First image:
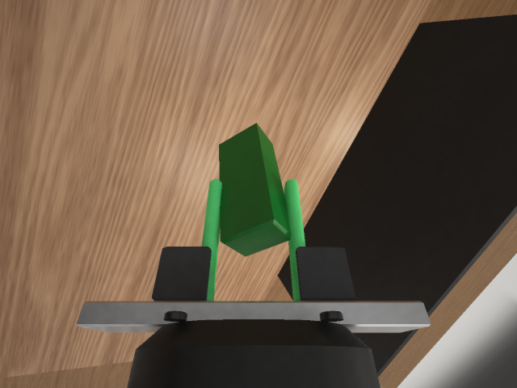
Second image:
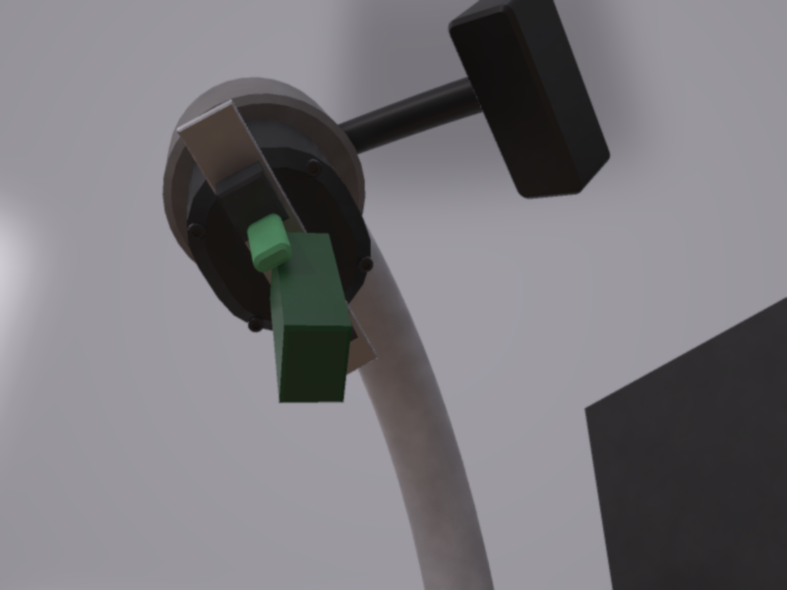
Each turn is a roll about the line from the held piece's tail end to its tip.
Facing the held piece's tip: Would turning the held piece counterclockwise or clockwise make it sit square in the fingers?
counterclockwise
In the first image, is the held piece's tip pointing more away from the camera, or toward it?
away
